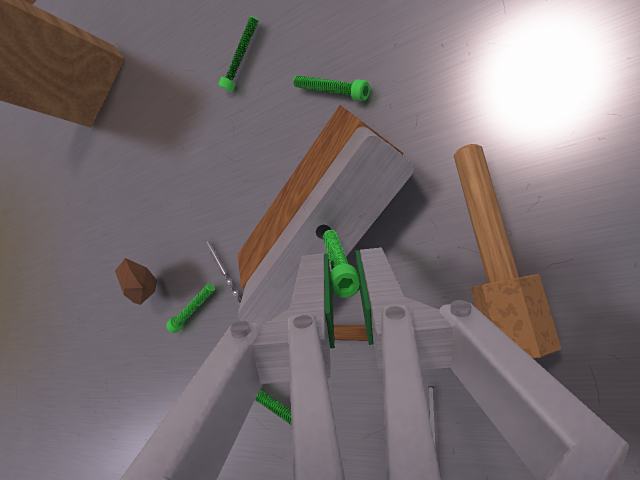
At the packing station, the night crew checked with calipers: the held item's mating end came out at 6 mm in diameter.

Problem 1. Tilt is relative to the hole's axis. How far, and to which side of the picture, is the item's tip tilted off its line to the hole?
3° to the left
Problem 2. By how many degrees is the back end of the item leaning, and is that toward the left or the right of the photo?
3°, toward the right.
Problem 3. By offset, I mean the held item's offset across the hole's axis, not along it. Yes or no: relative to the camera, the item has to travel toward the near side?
Yes
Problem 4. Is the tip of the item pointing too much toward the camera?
No
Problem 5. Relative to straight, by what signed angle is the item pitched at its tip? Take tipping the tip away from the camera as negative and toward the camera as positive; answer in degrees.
-2°
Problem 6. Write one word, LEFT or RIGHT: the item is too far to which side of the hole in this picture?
RIGHT
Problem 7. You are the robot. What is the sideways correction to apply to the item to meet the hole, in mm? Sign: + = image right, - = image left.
-2.5 mm
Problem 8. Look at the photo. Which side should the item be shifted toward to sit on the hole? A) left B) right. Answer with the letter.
A
